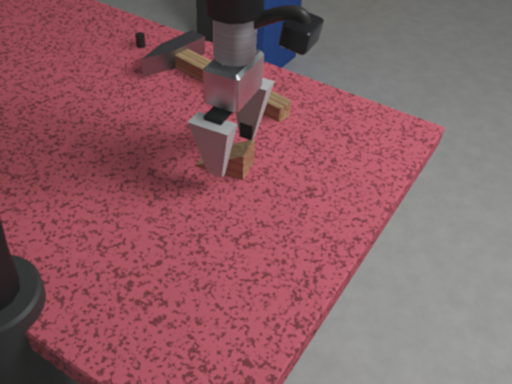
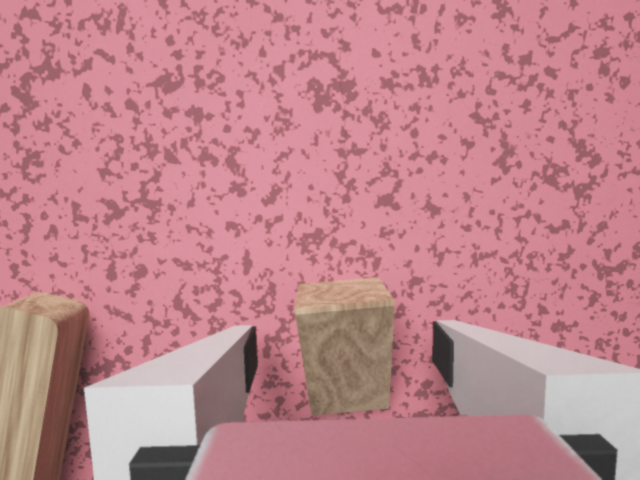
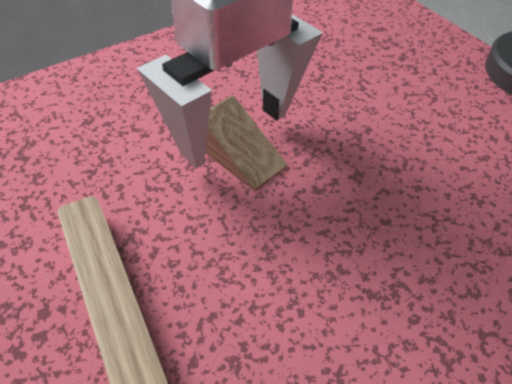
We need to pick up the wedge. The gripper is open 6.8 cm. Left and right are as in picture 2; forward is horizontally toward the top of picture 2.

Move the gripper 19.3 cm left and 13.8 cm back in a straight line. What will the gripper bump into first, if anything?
The wedge
